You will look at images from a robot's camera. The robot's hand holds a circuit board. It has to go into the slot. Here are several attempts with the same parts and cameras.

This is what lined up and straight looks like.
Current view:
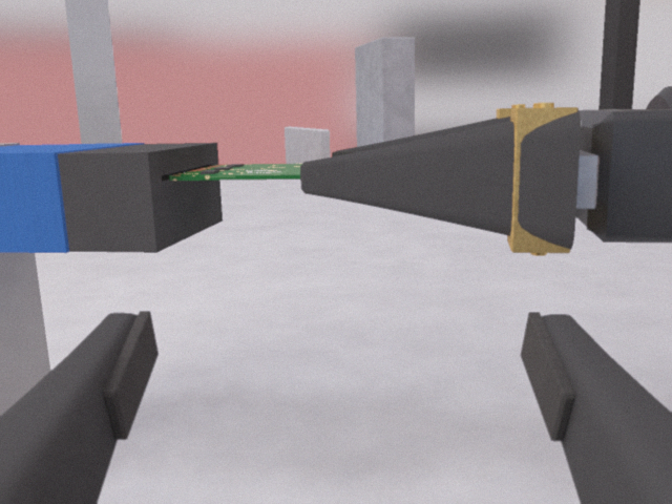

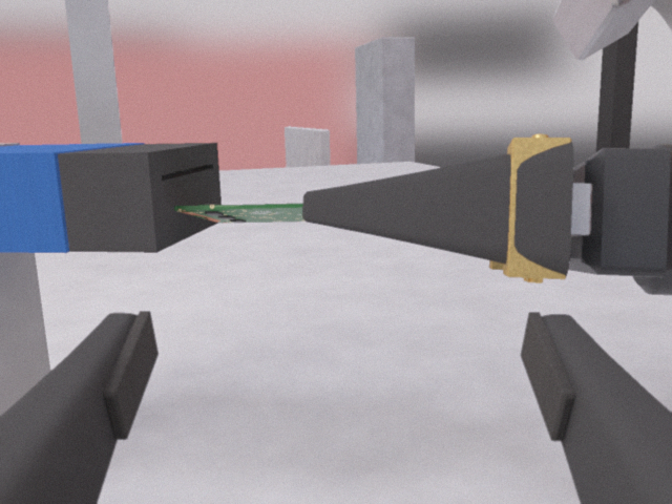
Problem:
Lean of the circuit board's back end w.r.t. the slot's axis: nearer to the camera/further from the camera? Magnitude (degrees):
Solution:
further, 1.2°
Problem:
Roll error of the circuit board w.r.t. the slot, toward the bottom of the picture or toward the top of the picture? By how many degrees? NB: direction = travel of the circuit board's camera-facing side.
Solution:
up, 15.4°
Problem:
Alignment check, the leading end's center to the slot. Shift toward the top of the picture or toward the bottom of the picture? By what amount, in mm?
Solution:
up, 17.4 mm

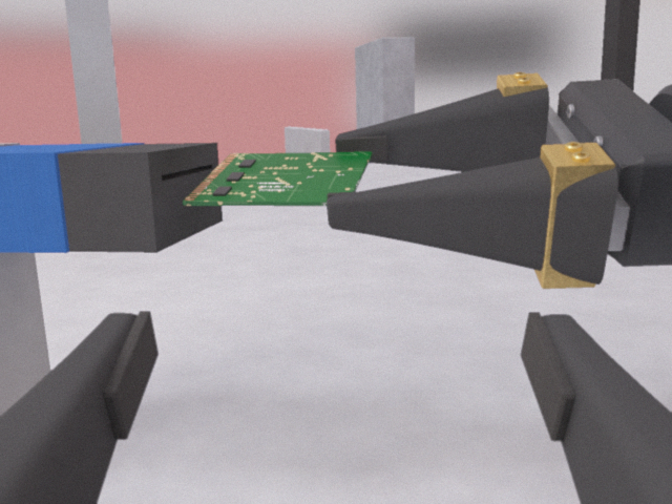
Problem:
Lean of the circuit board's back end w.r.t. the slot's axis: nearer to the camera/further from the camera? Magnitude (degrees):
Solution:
nearer, 2.5°
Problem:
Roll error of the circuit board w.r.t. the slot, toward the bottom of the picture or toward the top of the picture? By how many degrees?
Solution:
down, 16.2°
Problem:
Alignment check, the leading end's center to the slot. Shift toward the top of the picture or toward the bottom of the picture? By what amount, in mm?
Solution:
up, 2.3 mm

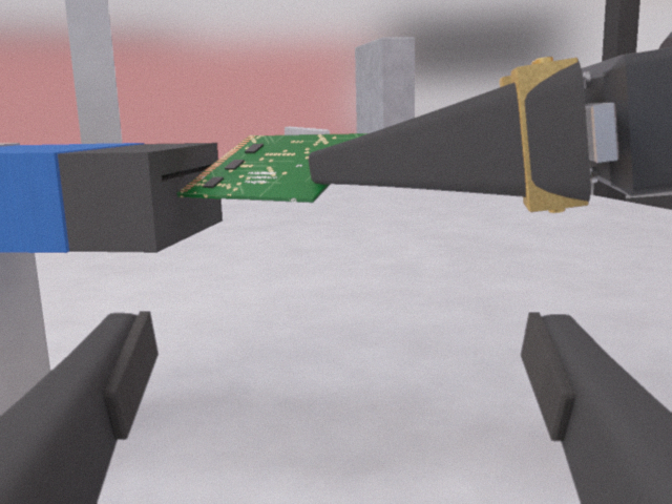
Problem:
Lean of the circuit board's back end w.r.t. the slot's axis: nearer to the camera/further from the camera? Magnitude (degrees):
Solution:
nearer, 20.4°
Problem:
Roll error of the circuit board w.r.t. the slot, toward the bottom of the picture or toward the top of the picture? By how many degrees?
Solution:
down, 22.9°
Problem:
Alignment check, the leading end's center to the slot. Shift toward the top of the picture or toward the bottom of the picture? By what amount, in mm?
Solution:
down, 2.8 mm

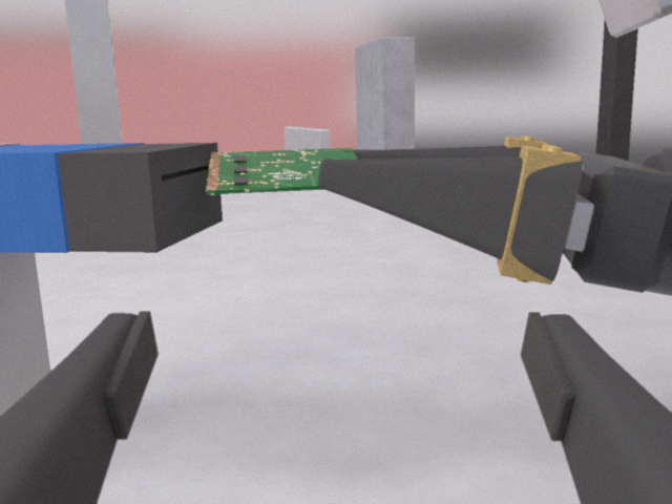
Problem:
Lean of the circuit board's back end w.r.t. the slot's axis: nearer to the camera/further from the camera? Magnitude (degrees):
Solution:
further, 18.5°
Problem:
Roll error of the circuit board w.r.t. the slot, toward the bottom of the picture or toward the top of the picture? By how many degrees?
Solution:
down, 12.6°
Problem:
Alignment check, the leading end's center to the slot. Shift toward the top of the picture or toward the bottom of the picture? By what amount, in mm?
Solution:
up, 0.1 mm

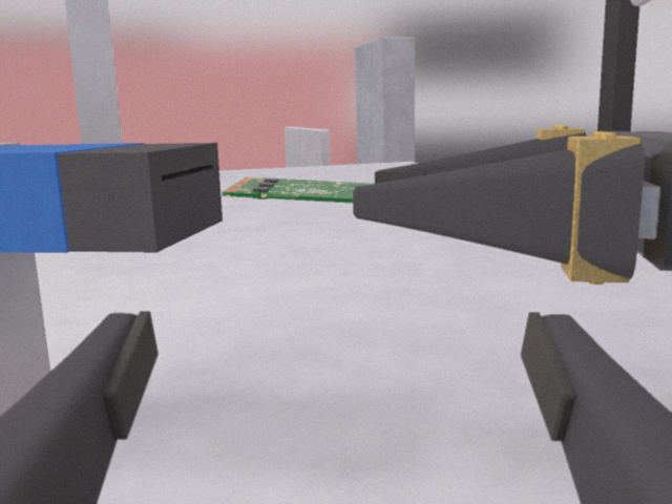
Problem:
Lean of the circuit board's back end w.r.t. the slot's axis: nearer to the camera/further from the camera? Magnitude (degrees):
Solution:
further, 9.3°
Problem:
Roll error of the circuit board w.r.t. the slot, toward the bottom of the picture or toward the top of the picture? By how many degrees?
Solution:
0.0°
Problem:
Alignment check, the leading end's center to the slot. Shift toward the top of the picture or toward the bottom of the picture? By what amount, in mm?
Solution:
up, 5.4 mm

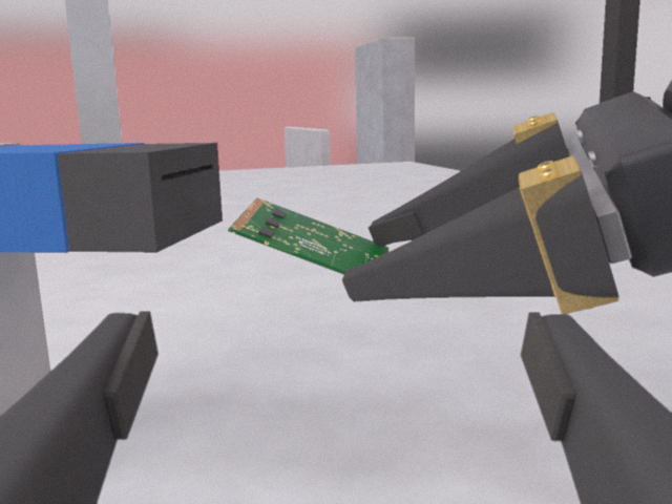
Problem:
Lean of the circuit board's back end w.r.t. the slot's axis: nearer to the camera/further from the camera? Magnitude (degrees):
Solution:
further, 10.2°
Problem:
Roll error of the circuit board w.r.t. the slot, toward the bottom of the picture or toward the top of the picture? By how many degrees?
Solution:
down, 3.9°
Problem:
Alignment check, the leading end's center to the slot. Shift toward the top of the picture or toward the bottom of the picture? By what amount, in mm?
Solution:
up, 16.2 mm

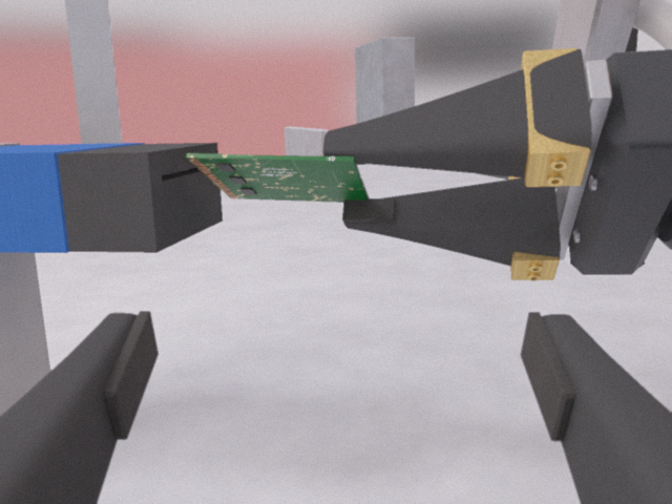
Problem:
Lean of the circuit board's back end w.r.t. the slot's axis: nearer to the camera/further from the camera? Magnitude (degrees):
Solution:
further, 0.1°
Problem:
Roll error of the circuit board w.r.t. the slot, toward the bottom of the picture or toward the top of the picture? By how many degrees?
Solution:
up, 25.3°
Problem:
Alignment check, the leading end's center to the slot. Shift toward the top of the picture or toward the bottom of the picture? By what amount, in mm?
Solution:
up, 2.6 mm
